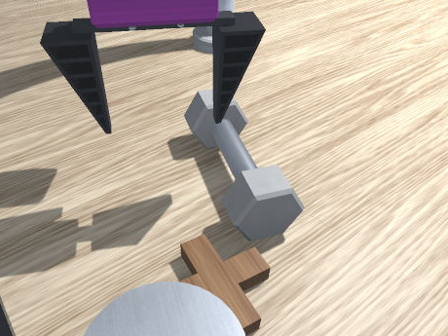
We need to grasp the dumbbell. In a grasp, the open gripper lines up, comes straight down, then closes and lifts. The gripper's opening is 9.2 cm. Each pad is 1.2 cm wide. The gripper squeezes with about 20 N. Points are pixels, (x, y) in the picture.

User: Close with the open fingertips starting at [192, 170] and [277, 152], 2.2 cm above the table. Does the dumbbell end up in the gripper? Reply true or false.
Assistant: true
